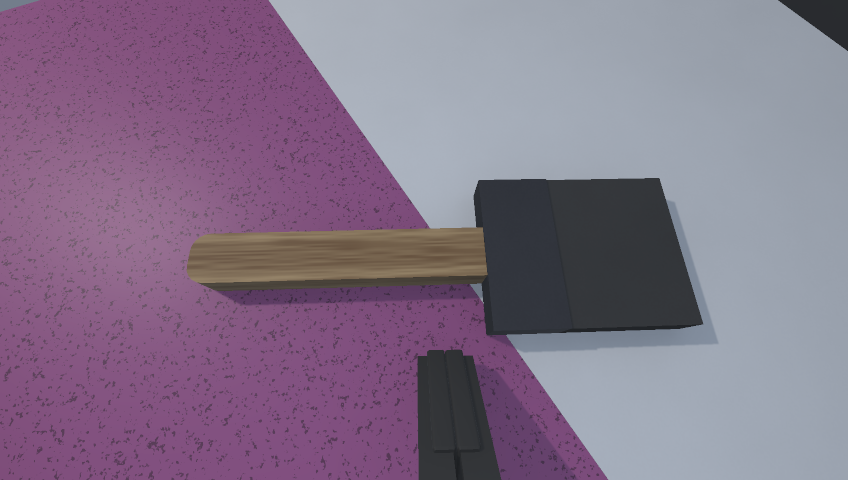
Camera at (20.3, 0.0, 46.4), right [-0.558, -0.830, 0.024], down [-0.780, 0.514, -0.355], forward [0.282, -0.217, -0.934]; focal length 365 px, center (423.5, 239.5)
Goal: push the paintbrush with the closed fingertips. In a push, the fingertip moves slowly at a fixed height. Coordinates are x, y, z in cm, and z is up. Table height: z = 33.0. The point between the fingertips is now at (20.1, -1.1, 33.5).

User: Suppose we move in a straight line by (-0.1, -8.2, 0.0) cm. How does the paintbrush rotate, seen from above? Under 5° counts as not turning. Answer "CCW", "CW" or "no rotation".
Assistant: CCW
